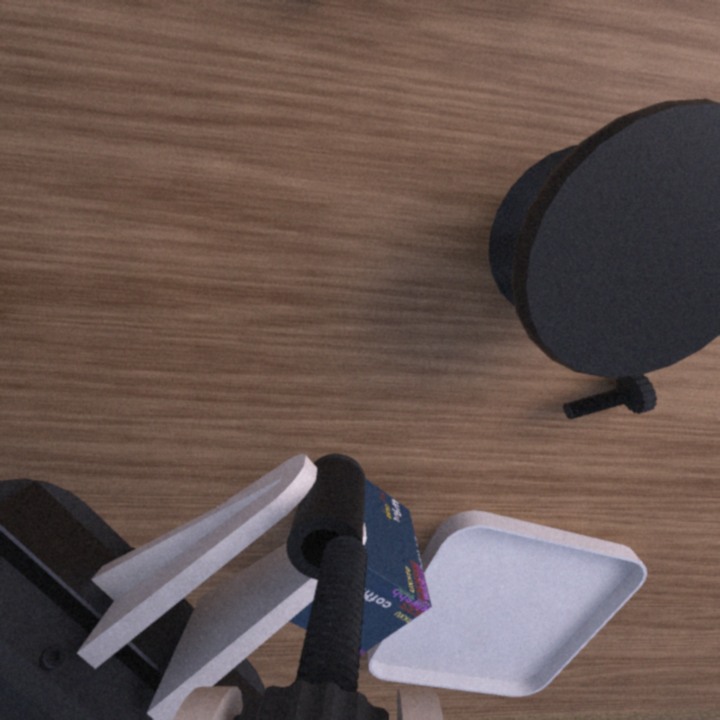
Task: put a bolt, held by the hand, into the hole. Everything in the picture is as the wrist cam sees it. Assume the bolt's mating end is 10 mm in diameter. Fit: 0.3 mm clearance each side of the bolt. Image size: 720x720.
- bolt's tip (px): (346, 553)
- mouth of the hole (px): (324, 549)
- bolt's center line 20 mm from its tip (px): (333, 635)
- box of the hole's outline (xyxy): [301, 529, 347, 568]
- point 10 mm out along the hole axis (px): (318, 584)
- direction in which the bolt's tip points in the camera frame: [0.06, -0.26, 0.96]
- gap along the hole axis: 0.3 mm
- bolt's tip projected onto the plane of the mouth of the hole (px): (346, 552)
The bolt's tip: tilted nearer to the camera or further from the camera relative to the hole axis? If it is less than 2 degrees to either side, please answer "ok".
ok
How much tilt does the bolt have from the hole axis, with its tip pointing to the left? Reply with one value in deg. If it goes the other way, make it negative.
-2
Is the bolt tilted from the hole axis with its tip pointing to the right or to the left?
right
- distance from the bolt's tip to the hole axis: 4.9 mm
